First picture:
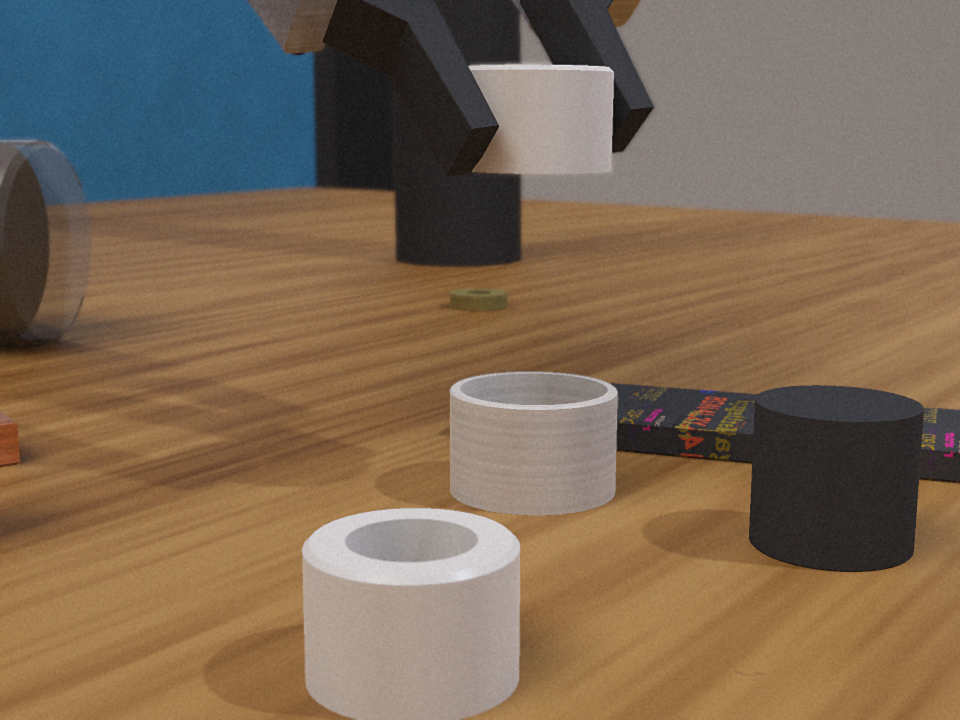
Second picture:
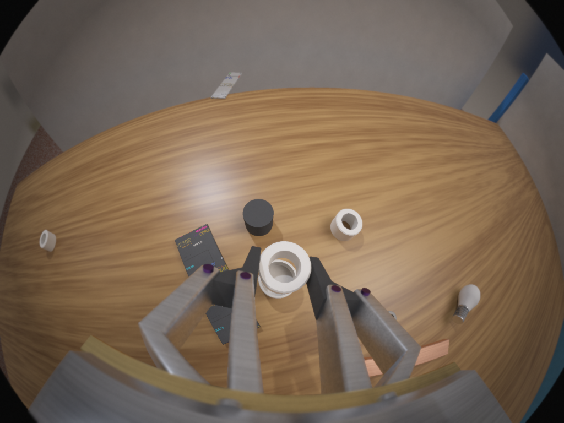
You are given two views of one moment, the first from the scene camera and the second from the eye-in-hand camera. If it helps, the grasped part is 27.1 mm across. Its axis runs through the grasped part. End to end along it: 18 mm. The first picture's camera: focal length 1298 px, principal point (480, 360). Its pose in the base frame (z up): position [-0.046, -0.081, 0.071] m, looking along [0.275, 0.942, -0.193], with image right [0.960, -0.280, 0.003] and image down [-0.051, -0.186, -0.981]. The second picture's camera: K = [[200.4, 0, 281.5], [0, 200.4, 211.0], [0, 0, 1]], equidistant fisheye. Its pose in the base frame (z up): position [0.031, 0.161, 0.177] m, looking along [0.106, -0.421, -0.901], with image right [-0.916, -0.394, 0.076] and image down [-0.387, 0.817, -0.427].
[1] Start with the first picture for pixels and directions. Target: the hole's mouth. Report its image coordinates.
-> (533, 388)

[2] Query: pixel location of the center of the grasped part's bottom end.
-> (535, 170)

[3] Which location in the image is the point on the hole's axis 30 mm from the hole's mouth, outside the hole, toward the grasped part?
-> (535, 226)

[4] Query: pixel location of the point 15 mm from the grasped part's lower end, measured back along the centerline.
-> (536, 85)

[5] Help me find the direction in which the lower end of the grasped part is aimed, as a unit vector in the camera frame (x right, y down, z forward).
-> [-0.01, 0.98, 0.19]

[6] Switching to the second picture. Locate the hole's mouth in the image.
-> (278, 278)

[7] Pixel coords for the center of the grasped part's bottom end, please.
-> (282, 271)

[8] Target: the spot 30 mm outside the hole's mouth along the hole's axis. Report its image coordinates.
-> (281, 273)

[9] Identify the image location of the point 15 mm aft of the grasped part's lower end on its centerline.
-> (284, 267)

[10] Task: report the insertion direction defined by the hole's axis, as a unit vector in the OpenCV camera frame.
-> [-0.08, 0.43, 0.90]

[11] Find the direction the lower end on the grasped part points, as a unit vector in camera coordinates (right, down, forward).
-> [-0.07, 0.43, 0.90]

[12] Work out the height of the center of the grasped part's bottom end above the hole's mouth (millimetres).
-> 40 mm

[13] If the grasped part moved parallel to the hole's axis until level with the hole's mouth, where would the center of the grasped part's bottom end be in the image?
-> (278, 278)

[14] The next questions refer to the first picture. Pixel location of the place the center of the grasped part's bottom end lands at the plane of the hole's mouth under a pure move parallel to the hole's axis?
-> (533, 388)

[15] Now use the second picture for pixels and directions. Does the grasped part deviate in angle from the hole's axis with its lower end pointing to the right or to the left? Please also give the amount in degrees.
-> 0 degrees

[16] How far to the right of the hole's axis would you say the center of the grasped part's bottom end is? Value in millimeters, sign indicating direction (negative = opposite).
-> 0
